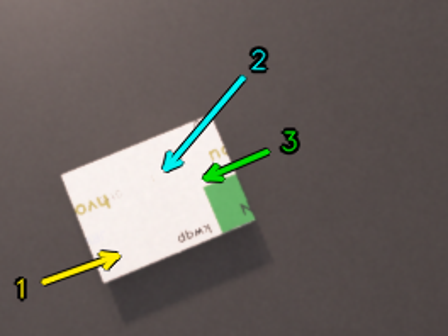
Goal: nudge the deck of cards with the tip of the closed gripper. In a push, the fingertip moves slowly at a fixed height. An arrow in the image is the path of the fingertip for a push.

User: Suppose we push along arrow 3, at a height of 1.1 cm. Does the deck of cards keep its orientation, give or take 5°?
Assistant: Yes
